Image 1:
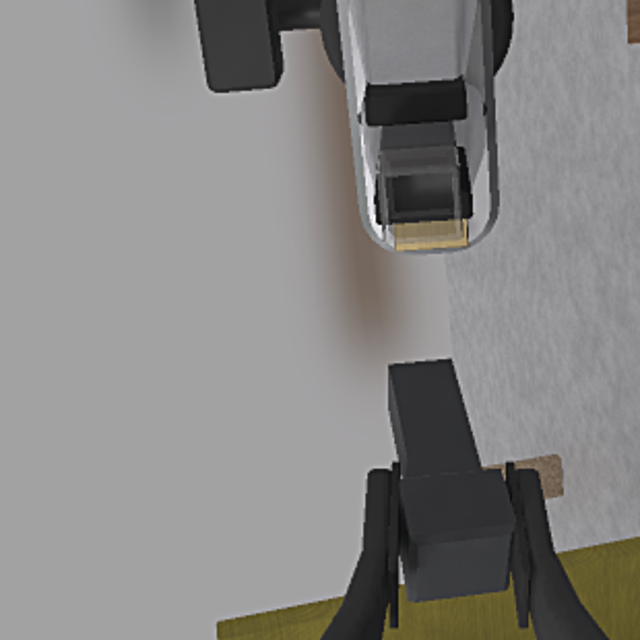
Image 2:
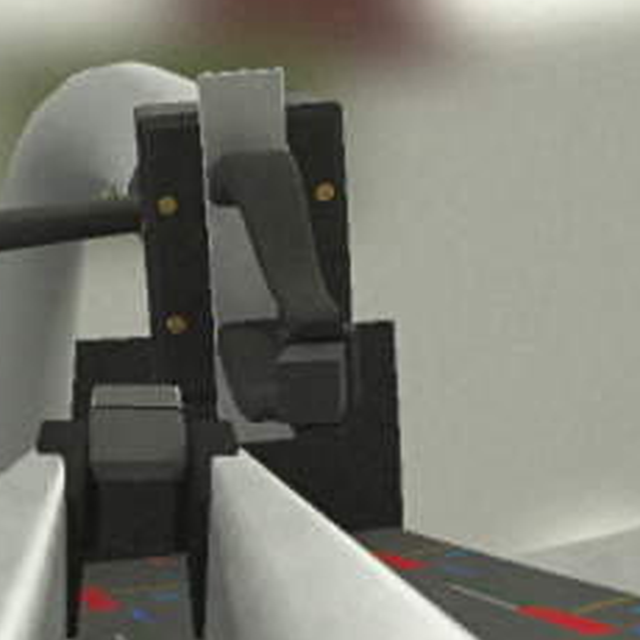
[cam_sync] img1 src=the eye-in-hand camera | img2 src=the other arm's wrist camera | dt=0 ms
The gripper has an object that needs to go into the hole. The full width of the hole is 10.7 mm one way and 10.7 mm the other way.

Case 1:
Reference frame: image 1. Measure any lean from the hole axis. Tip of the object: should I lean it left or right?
Right.
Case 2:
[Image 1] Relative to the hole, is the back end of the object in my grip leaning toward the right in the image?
Yes
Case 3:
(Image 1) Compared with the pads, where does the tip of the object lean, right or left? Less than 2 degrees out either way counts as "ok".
Left
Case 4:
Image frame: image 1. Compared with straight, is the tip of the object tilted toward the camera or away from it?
The tip is tilted 13° toward the camera.
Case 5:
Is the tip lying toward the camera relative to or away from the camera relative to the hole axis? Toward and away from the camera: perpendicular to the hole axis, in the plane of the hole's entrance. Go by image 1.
Away
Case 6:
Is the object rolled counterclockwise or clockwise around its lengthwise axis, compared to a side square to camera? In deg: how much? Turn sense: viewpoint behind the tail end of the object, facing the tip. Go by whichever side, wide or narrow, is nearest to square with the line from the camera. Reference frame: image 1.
Clockwise, 11 degrees
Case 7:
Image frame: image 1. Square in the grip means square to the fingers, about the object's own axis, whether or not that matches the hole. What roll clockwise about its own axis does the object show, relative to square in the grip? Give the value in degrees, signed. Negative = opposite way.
1
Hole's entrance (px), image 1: x=420, y=205
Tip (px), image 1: x=419, y=384
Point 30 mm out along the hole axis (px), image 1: x=422, y=288
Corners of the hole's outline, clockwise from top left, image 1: x=384, y=176, x=452, y=171, x=456, y=234, x=390, y=239
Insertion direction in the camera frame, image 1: [0.00, -0.40, 0.92]
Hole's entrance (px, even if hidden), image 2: x=136, y=425
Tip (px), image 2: x=308, y=392
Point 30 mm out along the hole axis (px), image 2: x=135, y=370
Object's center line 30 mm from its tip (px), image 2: x=320, y=366
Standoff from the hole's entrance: 8.8 mm
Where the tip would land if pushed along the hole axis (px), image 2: x=316, y=409
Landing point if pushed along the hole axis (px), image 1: x=419, y=357
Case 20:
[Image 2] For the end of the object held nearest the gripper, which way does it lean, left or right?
right
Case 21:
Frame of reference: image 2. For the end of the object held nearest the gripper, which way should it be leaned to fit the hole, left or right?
left
